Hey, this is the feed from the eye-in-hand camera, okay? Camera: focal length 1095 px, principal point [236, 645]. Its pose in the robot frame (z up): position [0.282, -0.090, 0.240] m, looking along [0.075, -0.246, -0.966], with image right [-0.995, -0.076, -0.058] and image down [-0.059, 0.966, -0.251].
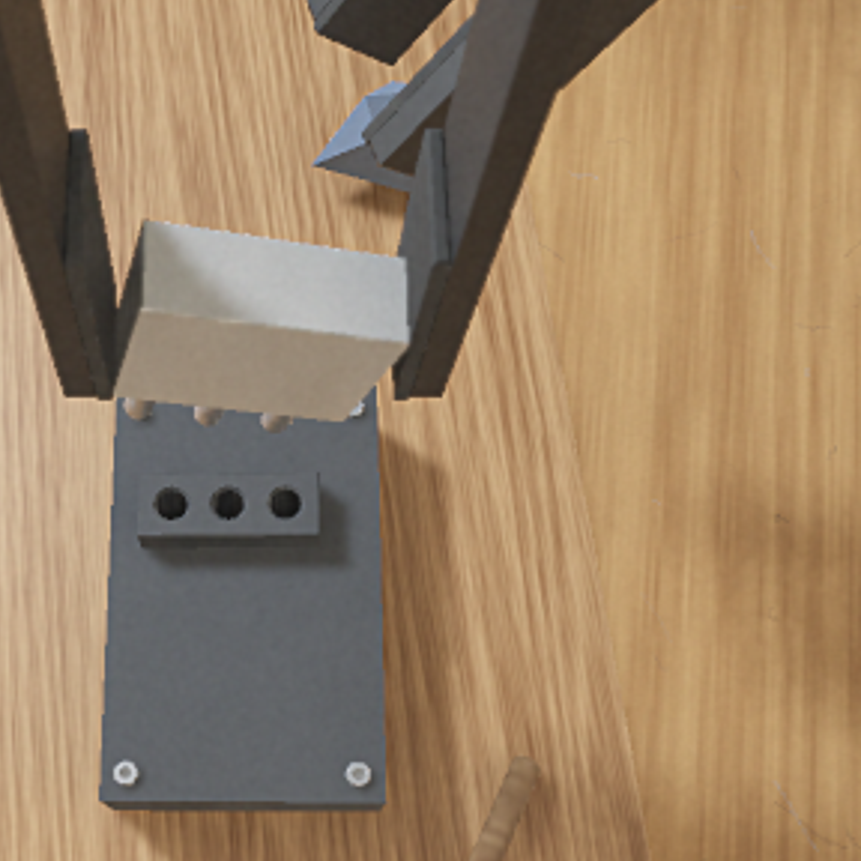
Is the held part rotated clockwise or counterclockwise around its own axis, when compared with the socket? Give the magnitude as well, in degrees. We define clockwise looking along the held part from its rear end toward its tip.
Counterclockwise, 1°

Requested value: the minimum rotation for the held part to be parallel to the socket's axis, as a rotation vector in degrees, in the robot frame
[2, 18, 0]

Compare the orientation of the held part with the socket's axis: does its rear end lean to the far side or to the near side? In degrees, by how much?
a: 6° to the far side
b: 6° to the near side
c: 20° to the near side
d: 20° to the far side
b

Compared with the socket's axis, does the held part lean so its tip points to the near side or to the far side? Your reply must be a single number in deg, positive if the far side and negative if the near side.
6

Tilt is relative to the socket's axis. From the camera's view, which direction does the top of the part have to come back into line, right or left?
Left

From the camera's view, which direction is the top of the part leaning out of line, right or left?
Right

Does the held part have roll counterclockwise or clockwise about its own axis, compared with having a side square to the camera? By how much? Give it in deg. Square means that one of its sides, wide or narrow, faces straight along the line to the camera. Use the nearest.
Counterclockwise, 26°

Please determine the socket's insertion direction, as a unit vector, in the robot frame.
[0.00, 0.00, -1.00]

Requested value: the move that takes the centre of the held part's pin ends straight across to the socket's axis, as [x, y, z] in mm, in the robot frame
[-0.9, -0.7, 0.0]

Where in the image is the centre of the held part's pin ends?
[207, 413]

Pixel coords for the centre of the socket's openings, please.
[228, 503]

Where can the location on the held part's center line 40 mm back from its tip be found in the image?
[271, 297]

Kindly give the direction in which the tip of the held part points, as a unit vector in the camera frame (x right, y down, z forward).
[-0.24, 0.20, 0.95]

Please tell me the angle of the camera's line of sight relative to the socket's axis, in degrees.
22°

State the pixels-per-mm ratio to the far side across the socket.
4.5

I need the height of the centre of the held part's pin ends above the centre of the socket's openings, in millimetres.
42.6 mm

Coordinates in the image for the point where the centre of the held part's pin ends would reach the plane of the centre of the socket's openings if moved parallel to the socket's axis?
[224, 506]

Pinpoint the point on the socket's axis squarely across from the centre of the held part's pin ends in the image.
[212, 410]

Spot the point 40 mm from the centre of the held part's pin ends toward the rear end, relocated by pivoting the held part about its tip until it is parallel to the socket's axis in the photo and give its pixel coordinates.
[182, 280]
